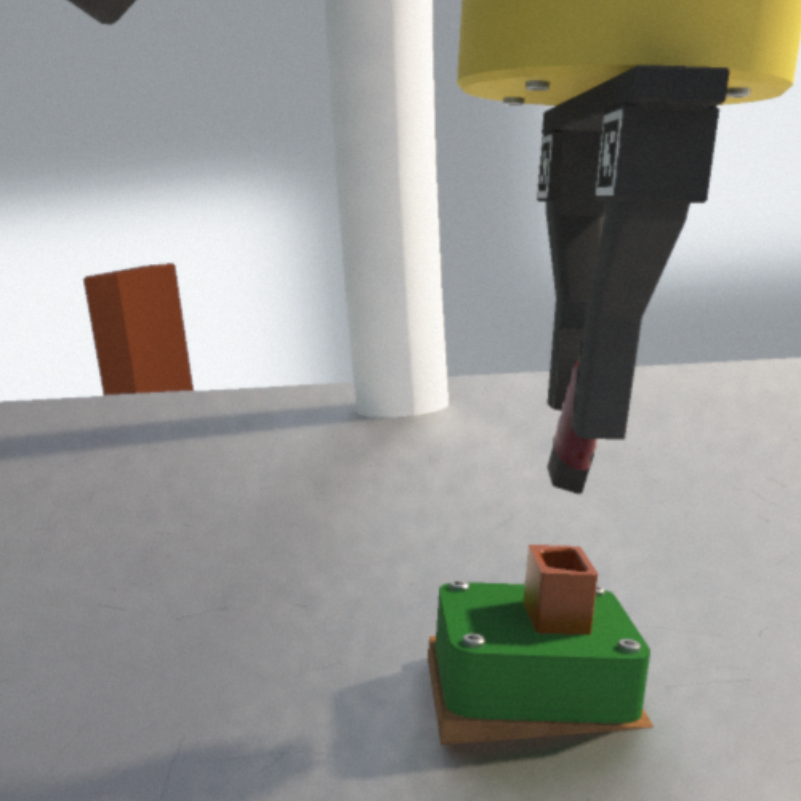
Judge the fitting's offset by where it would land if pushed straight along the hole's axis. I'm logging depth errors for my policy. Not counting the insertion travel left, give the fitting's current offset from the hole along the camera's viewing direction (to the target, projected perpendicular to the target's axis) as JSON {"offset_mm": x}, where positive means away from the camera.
{"offset_mm": 7.5}

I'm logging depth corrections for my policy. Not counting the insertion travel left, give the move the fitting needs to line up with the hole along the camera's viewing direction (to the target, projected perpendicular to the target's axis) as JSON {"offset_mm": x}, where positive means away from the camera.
{"offset_mm": -7.5}

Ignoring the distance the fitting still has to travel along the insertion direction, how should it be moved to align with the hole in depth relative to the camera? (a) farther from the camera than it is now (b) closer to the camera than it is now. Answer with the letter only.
b

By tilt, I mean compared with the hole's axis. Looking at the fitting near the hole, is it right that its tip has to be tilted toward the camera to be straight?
Yes

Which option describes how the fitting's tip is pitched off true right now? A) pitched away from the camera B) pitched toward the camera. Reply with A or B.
A

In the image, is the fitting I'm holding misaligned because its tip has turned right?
No

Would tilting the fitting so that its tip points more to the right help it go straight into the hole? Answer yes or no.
yes

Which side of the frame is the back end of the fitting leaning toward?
Right

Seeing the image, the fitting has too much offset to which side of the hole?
The left
